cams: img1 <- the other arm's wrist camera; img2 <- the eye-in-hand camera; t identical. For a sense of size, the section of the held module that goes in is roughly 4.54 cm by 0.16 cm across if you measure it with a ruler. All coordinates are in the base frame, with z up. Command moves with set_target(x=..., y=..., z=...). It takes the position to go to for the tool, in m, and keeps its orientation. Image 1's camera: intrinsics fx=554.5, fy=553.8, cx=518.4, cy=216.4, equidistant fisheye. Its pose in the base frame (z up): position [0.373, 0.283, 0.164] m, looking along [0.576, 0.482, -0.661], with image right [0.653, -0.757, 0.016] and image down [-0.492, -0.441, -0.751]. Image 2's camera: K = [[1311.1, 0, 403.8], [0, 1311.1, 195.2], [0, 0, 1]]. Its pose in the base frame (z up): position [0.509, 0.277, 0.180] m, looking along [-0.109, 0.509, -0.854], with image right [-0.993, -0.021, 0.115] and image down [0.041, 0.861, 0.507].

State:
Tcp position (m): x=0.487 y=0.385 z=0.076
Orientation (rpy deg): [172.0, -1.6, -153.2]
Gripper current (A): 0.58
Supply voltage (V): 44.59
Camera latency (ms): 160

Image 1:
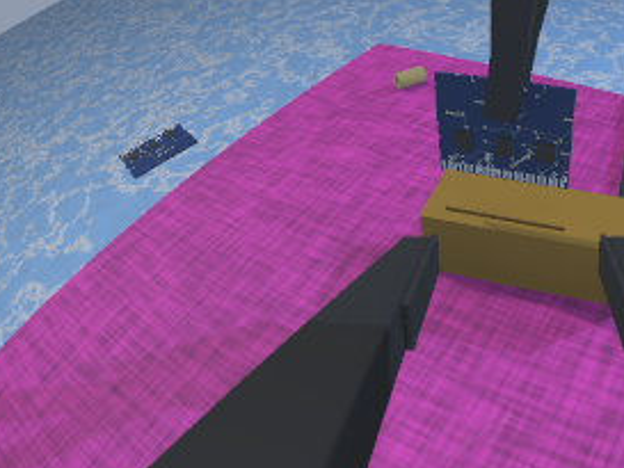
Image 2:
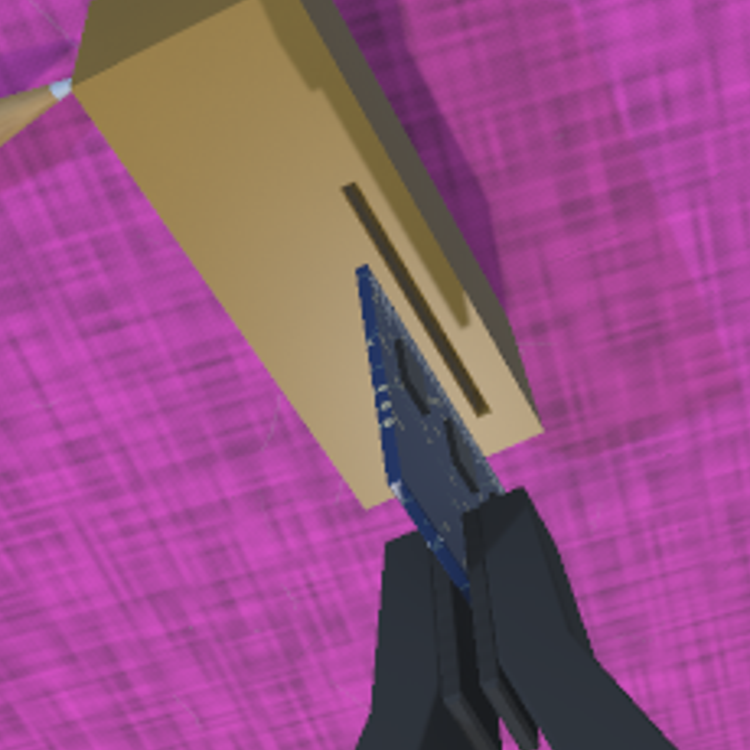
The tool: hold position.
set_target(x=0.487, y=0.385, z=0.076)

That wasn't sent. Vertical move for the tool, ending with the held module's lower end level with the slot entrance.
set_target(x=0.487, y=0.385, z=0.057)

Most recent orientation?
[172.0, -1.6, -153.2]
